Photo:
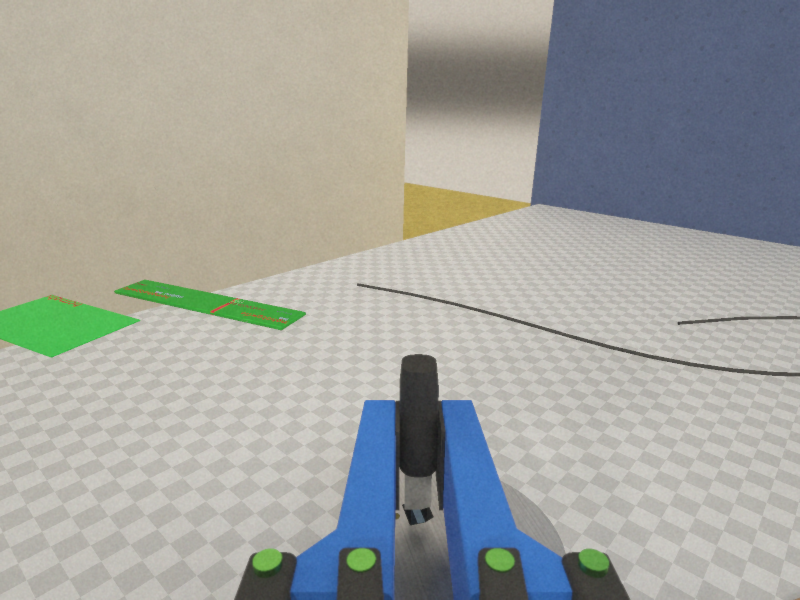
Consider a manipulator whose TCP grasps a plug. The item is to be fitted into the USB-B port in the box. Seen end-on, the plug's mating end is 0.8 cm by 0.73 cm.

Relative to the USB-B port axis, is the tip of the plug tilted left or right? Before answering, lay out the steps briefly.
Tip at [417, 500]
30 mm back along its center line: [418, 405]
If it were straight, that would be at [421, 409]
The difference has a component of 3.2 px left
At about 3.83 px/mm, that's 3.2 / 3.83 = 0.8 mm
Its tail end leans asin(0.8 / 30) = 2° that way, so its tip points right
So: Right
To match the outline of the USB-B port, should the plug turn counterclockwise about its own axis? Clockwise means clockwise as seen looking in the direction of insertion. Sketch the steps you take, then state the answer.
Across its tip, its midline runs from [404, 500] to [430, 500]
Matched to the USB-B port, that would run from [405, 502] to [429, 498]
So it's rolled about 16° clockwise
So: Yes
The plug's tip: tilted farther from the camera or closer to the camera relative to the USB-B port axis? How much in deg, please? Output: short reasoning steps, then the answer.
If it were straight, the plug would be seen about 47° from end-on
It's seen about 51° from end-on
Its tail end leans 51 - 47 = 4° farther from the camera, so its tip points closer to the camera
So: Closer, 4°
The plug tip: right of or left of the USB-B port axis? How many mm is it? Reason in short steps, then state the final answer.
Tip at [417, 500], USB-B port at [418, 512]
Gap along the axis ≈ 6.7 mm
Pushed straight in, it lands at [416, 518]
Its miss has a component of 1.2 px left
Scale that way ≈ 3.48 px/mm
Offset = 1.2 / 3.48 = 0.3 mm
So: Left, 0.3 mm
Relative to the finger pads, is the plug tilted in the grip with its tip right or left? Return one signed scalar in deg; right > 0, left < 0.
0
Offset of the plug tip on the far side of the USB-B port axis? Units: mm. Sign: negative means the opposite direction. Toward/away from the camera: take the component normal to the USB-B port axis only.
-2.5
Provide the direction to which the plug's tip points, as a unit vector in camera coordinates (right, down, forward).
[0.00, 0.95, 0.30]
